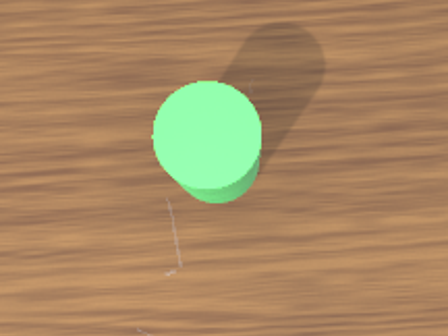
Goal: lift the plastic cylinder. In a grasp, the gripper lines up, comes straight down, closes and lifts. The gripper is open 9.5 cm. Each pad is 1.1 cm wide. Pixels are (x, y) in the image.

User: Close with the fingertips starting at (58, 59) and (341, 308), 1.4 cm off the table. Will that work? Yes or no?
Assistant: Yes
